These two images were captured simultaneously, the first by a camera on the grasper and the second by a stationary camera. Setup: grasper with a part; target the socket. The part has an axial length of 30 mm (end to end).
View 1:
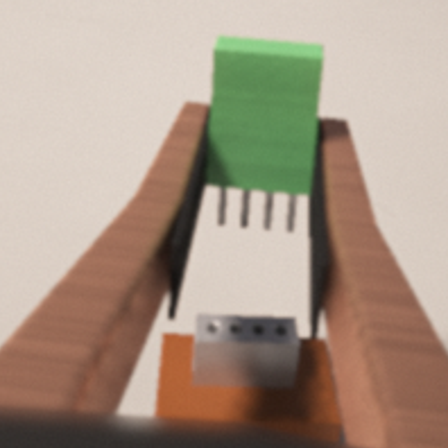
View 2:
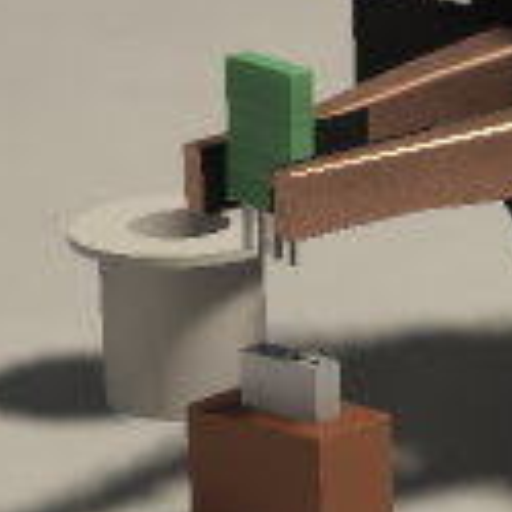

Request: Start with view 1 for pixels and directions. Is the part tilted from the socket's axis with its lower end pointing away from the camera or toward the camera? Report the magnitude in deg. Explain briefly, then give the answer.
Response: Lower end at (255, 226)
30 mm back along its center line: (269, 46)
If it were straight, that would be at (275, 44)
The difference has a component of 2.1 px toward the camera
At about 2.76 px/mm, that's 2.1 / 2.76 = 0.8 mm
Its tail end leans asin(0.8 / 30) = 2° that way, so its lower end points away from the camera
Answer: Away, 2°

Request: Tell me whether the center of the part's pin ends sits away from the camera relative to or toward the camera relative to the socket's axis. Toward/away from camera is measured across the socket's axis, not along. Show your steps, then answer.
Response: View 1: lower end at (255, 226), socket at (247, 328)
View 2: lower end at (270, 256), socket at (288, 355)
Let g be the gap along the axis, d the offset away from view 1's camera, and s the offset to the right in view 1
s ≈ -0.5 mm
In view 1 it looks 13.9 mm out along the axis: 0.71 g + 0.7 d = 13.9
In view 2 it looks 14.9 mm out along the axis: 0.95 g - 0.19 d + 0.24 s = 14.9
Solving: g = 16.4 mm, d = 3.2 mm
Answer: Away

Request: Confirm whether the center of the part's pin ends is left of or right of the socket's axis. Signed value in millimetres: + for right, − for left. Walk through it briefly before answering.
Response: Lower end at (255, 226), socket at (247, 328)
Gap along the axis ≈ 16.4 mm
Pushed straight in, it lands at (245, 312)
Its miss has a component of 2.9 px left
Scale that way ≈ 6.36 px/mm
Offset = 2.9 / 6.36 = 0.5 mm
Answer: -0.5

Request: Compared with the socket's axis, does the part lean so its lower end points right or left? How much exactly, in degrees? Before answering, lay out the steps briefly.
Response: Lower end at (255, 226)
30 mm back along its center line: (269, 46)
If it were straight, that would be at (275, 44)
The difference has a component of 5.9 px left
At about 7.24 px/mm, that's 5.9 / 7.24 = 0.8 mm
Its tail end leans asin(0.8 / 30) = 2° that way, so its lower end points right
Answer: Right, 2°

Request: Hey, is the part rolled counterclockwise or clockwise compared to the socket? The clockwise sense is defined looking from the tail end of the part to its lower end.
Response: Clockwise
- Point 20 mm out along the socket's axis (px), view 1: (259, 219)
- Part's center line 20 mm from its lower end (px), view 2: (269, 128)
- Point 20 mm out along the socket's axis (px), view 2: (283, 228)
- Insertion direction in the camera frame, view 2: [0.04, 0.95, 0.31]
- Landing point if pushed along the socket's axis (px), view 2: (274, 360)
